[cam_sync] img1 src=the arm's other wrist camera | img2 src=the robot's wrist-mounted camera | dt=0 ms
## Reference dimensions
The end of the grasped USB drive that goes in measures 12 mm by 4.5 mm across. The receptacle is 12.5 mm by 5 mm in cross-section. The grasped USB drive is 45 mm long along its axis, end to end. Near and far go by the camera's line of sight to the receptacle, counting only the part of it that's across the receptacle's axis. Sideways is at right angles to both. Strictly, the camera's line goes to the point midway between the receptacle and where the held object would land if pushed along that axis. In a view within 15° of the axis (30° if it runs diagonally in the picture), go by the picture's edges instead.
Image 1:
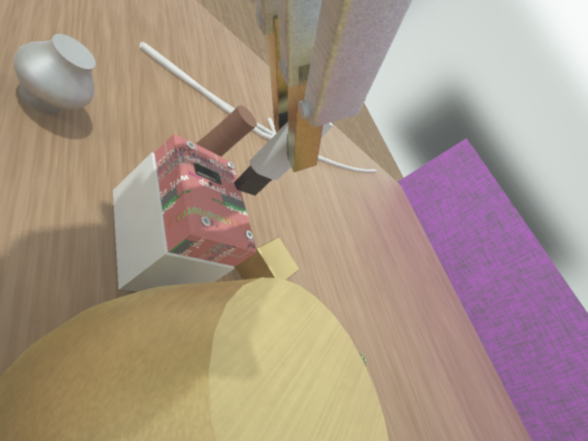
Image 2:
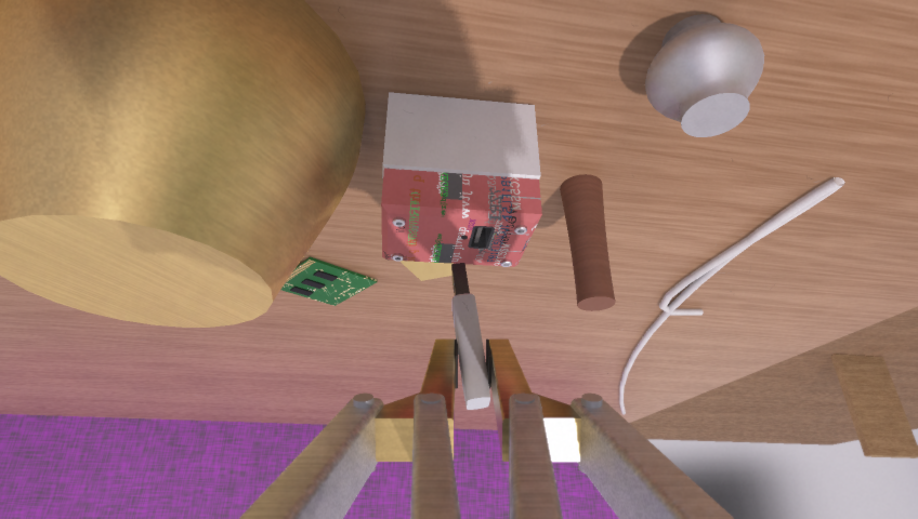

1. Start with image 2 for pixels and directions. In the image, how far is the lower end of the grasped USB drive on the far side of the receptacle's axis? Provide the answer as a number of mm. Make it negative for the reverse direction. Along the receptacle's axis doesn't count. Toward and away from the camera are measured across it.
14.1
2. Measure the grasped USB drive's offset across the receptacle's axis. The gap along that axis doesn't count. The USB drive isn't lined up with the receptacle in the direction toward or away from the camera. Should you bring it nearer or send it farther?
Nearer
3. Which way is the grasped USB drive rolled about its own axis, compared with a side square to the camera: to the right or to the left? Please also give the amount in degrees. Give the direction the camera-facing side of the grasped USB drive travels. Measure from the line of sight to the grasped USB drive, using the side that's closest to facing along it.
right, 3.7°
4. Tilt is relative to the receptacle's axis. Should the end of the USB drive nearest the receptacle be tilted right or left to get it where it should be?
right
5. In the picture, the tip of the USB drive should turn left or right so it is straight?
right
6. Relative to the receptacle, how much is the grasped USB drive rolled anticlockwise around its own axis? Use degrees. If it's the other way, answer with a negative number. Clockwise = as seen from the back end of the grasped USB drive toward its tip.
6.8
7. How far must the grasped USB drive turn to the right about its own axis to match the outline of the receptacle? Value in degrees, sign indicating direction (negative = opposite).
6.8
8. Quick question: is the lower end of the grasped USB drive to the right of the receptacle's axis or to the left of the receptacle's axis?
left
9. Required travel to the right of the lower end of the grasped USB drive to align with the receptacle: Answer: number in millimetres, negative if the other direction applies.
7.6
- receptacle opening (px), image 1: [207, 173]
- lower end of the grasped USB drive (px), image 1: [244, 189]
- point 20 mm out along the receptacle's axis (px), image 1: [241, 145]
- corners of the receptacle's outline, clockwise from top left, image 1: [194, 163], [218, 174], [220, 183], [196, 173]
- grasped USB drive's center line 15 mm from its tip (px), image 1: [268, 166]
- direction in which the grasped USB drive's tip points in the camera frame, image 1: [-0.70, 0.61, 0.36]
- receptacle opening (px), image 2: [480, 237]
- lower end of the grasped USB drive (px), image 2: [458, 270]
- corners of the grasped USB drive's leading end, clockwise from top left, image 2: [451, 263], [464, 262], [464, 277], [451, 279]
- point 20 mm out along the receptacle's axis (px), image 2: [482, 294]
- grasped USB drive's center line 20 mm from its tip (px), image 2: [466, 325]
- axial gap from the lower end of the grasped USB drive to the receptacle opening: 4.8 mm
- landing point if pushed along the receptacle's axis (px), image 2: [458, 258]
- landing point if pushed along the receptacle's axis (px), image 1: [236, 195]
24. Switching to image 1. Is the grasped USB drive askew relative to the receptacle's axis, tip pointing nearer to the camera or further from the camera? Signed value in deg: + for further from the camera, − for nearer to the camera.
-5.0
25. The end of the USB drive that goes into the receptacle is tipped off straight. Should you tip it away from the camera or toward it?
away
